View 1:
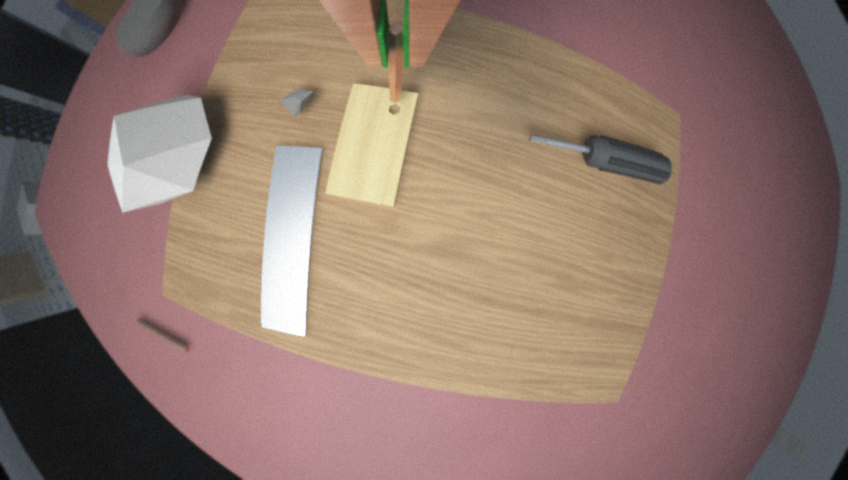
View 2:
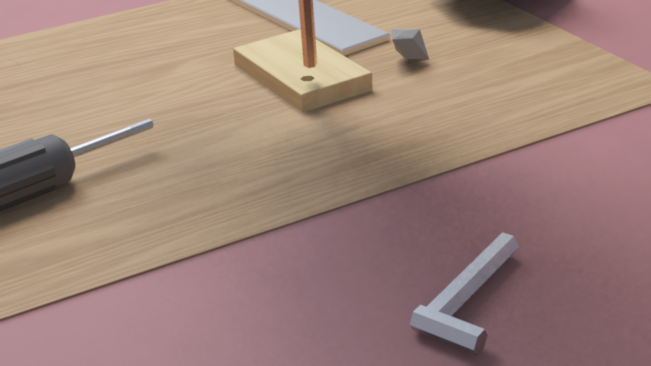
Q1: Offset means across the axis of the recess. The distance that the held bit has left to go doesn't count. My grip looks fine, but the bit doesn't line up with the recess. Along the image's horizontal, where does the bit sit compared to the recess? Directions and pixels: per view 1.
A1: To the right of it.
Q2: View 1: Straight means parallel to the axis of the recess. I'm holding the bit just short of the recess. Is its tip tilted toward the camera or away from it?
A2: Toward the camera.
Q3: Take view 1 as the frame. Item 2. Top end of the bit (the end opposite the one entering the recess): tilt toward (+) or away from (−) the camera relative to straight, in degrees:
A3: -1.7°
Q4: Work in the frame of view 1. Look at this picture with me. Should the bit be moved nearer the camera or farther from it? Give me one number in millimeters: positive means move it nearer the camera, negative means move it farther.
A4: +3.1 mm
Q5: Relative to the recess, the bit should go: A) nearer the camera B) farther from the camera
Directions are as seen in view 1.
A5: A
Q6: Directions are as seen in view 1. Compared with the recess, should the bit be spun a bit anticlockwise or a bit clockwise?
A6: clockwise
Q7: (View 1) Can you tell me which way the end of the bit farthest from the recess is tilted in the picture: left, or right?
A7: Right
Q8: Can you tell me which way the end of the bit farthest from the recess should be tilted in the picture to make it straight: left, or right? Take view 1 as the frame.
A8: Left
